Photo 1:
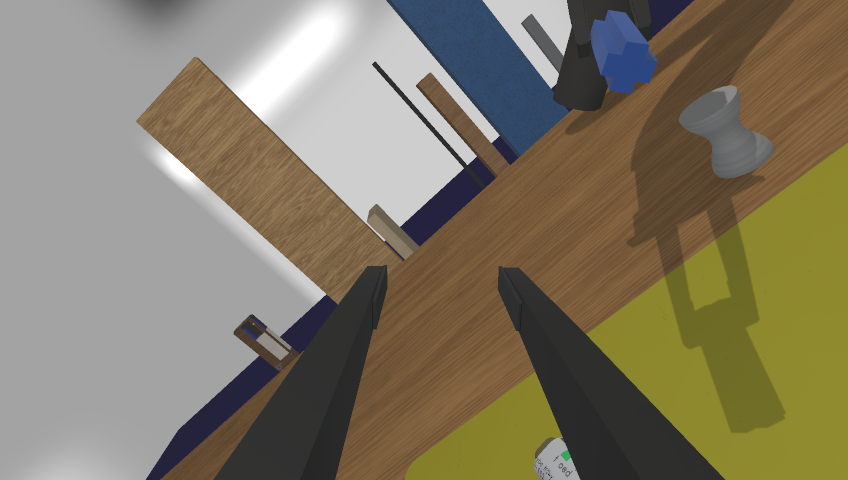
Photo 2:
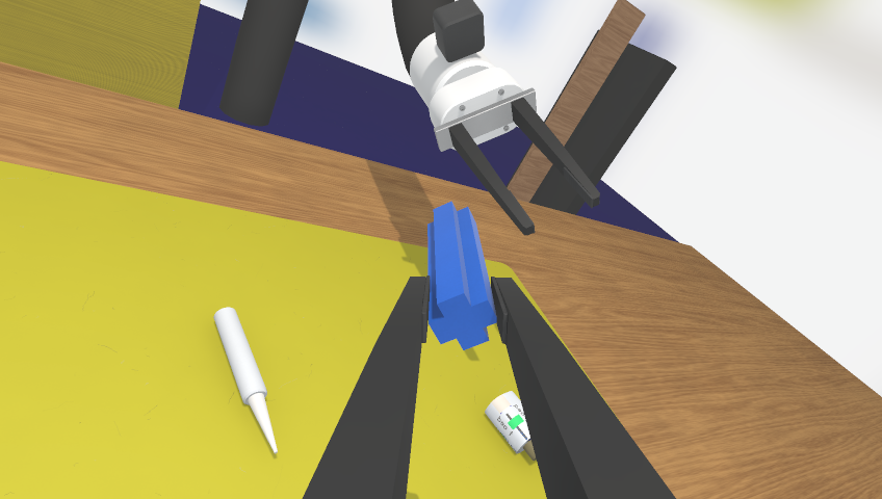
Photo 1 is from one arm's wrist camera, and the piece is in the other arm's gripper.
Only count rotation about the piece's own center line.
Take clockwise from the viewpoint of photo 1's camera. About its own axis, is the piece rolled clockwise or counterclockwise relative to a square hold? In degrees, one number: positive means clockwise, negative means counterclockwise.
25
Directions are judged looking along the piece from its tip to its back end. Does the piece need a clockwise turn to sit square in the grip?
no
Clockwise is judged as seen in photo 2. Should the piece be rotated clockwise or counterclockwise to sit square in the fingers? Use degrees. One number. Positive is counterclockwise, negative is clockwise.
-25
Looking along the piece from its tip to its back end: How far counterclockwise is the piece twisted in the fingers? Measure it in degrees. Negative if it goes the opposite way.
-25
